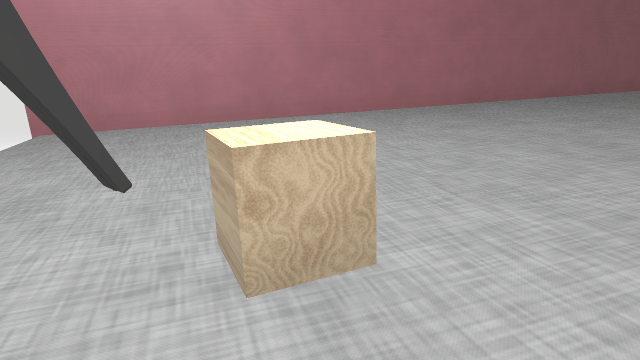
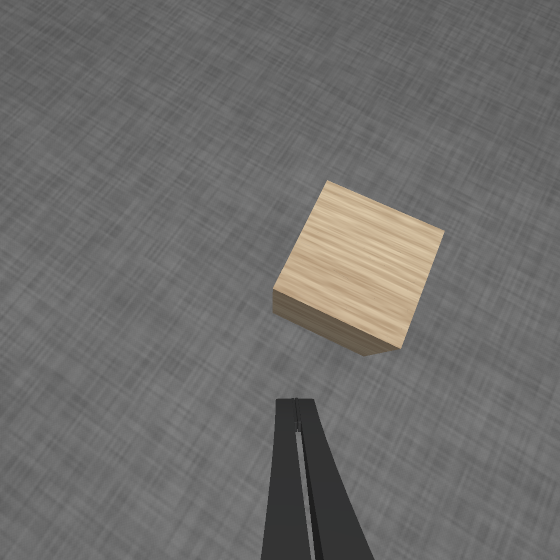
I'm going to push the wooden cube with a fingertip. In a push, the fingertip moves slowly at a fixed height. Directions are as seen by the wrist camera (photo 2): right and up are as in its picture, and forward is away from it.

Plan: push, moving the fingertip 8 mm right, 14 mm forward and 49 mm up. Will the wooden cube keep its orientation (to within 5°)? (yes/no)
no
